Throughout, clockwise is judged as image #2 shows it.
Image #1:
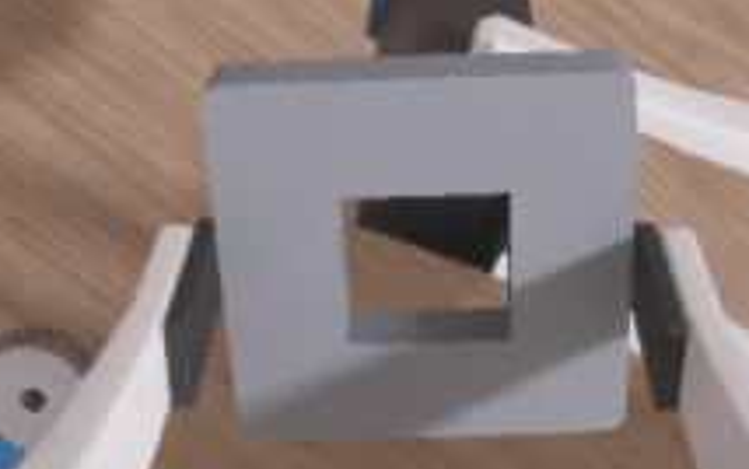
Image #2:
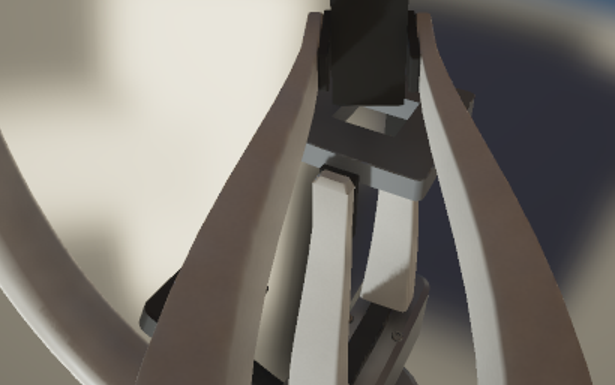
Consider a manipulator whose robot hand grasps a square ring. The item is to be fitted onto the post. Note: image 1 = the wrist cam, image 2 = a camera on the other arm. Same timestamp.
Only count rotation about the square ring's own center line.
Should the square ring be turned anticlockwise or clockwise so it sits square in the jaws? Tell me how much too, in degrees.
anticlockwise, 2.4°
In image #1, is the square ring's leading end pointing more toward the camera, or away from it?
away
